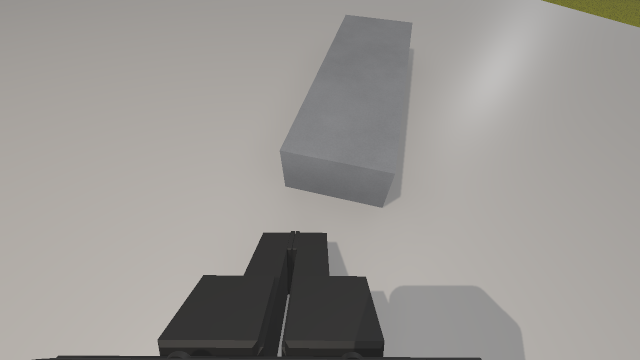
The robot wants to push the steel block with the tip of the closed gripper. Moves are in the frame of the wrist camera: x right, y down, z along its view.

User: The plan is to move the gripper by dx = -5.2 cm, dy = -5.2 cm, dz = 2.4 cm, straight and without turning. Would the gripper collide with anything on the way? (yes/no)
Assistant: no

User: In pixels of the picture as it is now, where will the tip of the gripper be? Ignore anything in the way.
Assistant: (203, 144)

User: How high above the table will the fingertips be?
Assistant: 2.1 cm
